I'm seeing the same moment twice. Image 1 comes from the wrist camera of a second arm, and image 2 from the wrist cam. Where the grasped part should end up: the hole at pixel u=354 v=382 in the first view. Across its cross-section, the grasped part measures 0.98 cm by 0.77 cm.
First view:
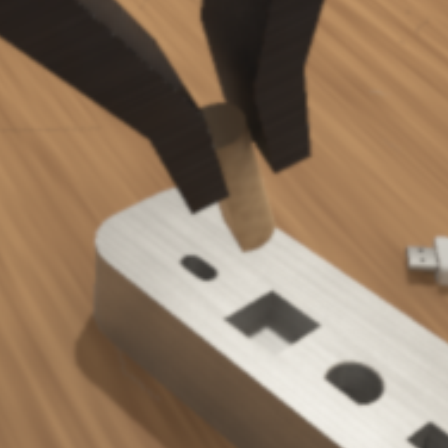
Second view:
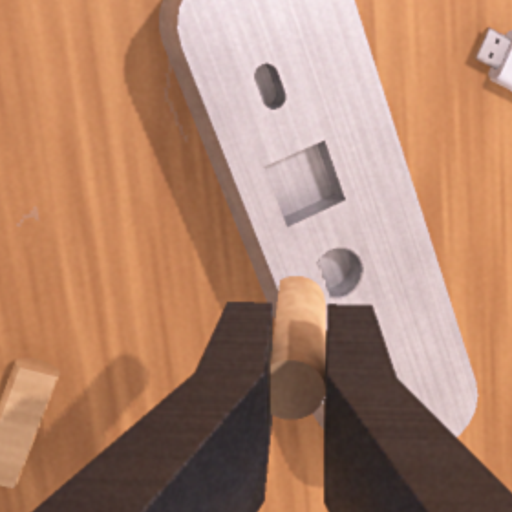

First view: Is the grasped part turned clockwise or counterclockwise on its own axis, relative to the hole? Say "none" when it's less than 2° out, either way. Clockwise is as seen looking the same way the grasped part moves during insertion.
clockwise
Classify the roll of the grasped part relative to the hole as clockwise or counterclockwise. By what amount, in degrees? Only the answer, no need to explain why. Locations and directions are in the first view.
clockwise, 20°
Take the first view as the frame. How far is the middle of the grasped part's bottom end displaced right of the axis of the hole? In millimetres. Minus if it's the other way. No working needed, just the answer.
-23.0
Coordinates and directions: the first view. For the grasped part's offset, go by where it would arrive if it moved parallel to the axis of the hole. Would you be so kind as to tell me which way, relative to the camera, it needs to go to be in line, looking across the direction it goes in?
Away from the camera
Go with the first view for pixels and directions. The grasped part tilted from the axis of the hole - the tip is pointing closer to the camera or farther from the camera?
farther
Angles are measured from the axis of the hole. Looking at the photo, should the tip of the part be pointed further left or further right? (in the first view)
It should be pointed further left.
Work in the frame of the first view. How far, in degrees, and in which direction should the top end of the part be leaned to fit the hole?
13° to the right
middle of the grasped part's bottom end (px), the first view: (247, 228)
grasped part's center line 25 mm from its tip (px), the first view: (217, 135)
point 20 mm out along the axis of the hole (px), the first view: (368, 303)
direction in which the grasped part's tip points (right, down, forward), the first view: [0.19, 0.64, 0.74]
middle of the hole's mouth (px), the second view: (338, 273)
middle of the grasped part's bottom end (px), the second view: (296, 301)
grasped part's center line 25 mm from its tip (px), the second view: (290, 382)
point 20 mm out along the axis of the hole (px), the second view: (375, 302)
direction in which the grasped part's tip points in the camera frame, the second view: [0.01, -0.37, 0.93]
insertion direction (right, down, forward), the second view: [-0.33, -0.23, 0.91]
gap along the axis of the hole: 36.5 mm
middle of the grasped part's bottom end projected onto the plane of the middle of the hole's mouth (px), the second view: (240, 246)
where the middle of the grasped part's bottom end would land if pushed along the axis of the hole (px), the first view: (231, 381)
